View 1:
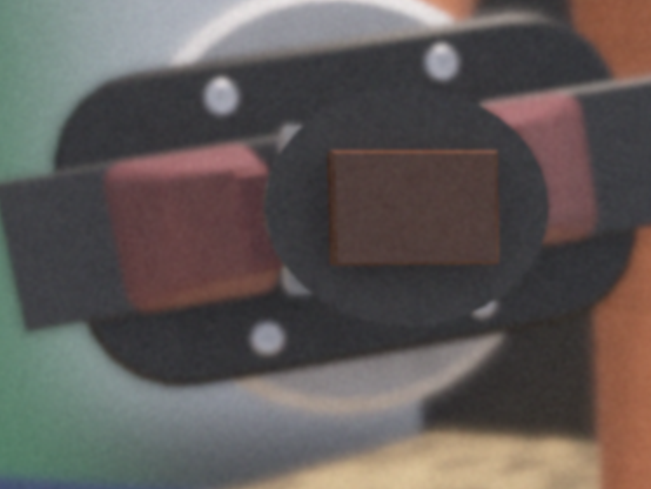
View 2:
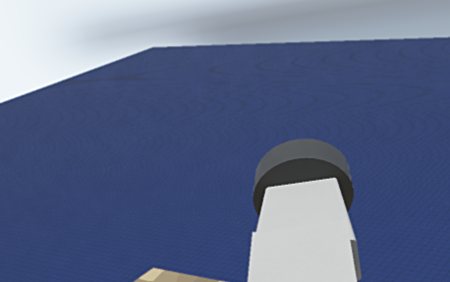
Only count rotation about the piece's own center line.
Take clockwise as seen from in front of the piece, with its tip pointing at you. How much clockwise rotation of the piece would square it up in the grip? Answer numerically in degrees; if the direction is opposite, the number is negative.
-9

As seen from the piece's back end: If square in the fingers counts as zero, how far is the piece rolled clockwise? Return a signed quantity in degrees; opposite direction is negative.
-9

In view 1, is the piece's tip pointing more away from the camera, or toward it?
toward

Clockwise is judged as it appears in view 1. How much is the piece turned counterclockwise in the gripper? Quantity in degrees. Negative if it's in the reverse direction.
-9
